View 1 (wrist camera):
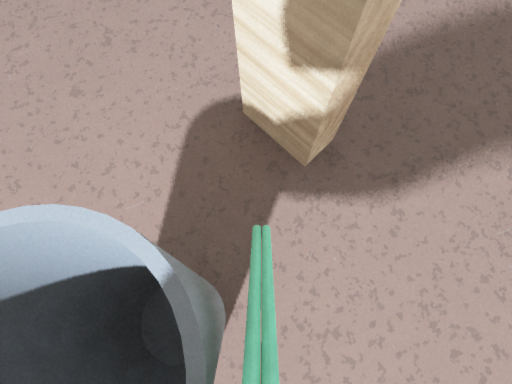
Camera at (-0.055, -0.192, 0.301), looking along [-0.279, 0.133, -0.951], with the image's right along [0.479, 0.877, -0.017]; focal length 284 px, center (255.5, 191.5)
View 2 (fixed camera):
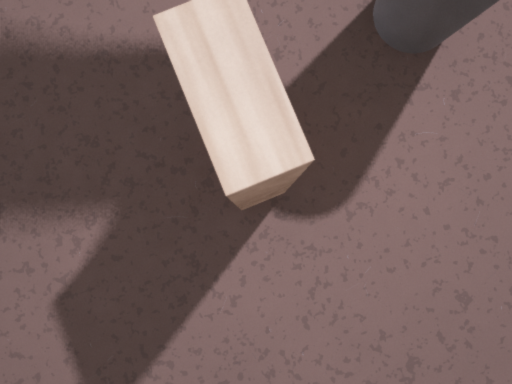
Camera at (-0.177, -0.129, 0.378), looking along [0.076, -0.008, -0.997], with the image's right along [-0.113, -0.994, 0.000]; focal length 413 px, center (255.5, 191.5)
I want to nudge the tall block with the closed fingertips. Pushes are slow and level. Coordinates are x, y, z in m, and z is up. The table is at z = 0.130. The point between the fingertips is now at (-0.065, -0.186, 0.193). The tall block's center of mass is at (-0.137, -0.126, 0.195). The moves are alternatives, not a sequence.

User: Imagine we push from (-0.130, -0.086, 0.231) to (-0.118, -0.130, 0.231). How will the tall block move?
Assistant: It starts to tip over.

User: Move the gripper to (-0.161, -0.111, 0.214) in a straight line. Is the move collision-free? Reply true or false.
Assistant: false
